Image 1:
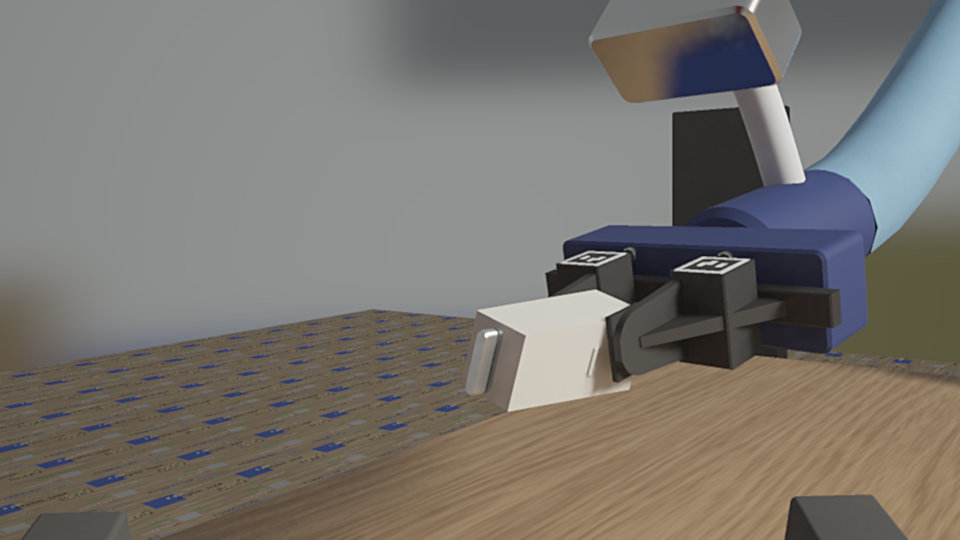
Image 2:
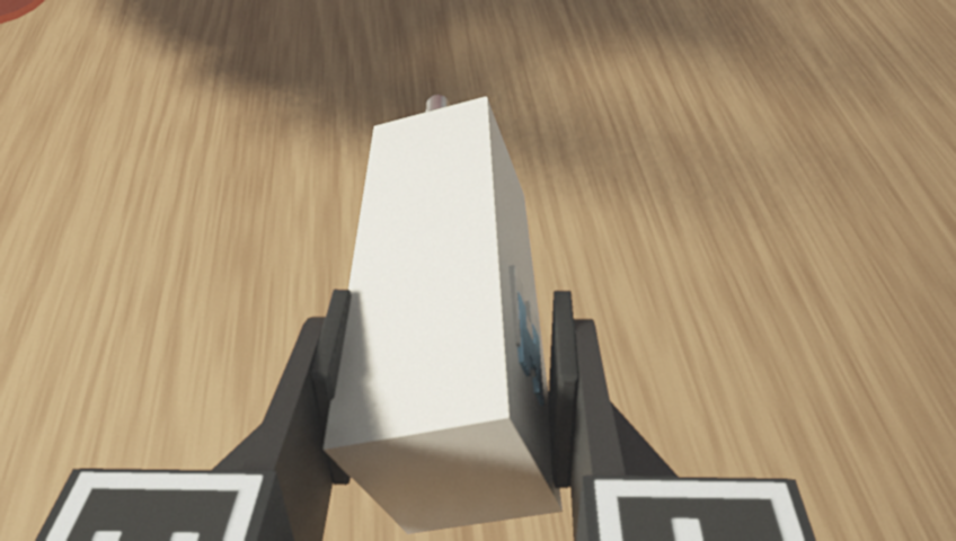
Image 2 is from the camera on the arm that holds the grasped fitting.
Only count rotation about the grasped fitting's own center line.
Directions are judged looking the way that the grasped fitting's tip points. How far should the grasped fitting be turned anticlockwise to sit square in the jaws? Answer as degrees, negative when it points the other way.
-16

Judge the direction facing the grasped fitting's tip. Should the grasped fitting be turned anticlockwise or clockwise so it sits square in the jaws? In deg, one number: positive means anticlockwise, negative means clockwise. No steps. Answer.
16

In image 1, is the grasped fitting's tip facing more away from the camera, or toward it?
Toward
